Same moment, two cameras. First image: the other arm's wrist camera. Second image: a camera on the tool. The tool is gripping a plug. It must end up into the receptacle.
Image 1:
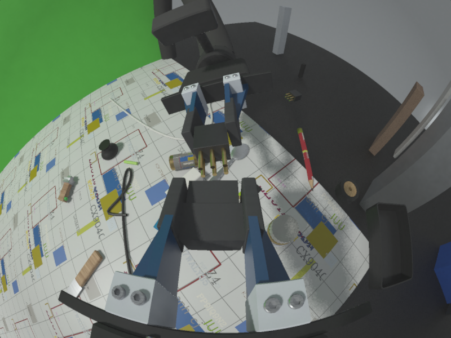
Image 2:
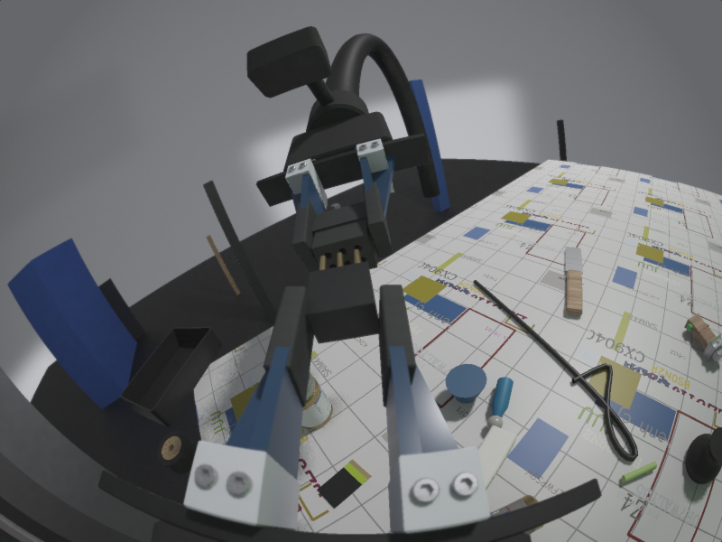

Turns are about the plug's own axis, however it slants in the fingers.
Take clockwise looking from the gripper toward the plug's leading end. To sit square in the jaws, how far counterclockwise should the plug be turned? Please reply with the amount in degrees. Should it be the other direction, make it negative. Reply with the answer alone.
-8
